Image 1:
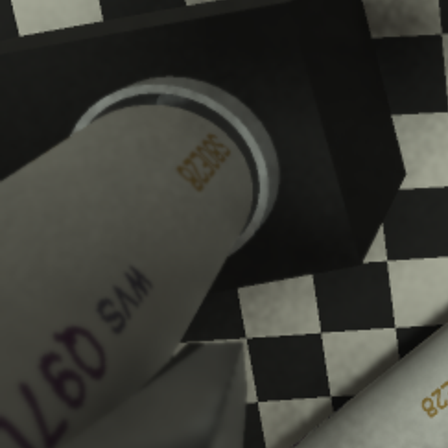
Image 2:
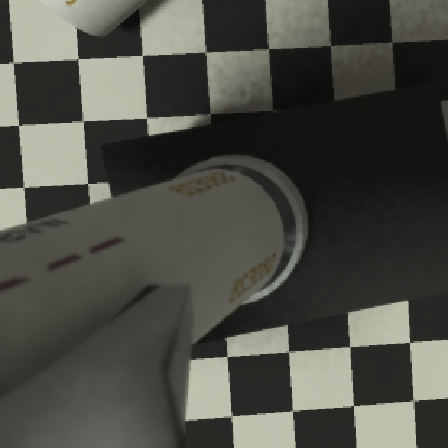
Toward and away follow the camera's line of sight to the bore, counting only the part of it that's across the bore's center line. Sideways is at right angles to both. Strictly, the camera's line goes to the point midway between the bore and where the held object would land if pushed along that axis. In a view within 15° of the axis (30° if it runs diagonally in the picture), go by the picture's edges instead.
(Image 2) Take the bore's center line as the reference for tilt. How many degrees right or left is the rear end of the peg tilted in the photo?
8° left.
